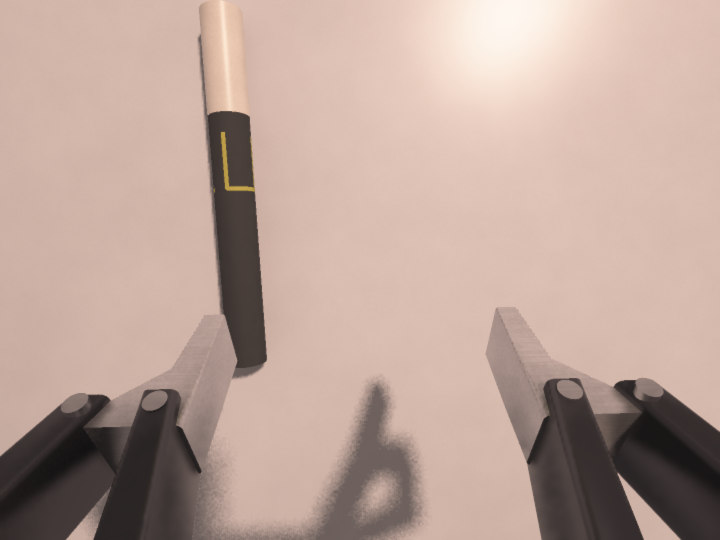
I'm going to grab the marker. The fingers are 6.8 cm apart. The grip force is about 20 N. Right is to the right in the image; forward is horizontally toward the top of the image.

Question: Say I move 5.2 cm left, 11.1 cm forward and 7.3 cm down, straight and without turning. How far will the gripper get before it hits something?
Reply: About 12.9 cm
